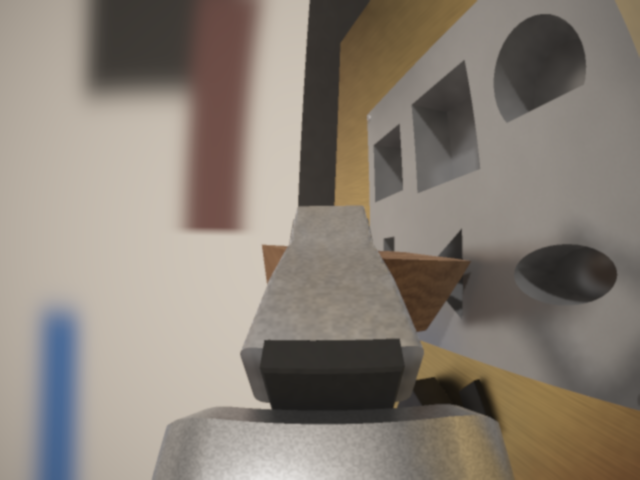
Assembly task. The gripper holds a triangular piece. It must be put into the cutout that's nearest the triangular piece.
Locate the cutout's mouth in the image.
(447, 273)
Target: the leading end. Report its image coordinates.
(432, 281)
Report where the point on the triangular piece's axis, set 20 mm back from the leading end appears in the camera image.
(403, 282)
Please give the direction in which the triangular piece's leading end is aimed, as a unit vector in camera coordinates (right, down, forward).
[0.85, 0.06, 0.53]
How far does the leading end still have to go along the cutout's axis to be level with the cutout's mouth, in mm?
10.1 mm
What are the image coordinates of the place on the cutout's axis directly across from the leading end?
(430, 274)
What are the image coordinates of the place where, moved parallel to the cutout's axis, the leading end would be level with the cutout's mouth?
(449, 280)
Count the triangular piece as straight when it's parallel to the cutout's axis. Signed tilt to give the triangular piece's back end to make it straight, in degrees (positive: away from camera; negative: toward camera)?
+17°
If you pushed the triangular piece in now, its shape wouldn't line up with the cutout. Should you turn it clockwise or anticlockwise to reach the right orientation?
Turn it anticlockwise.
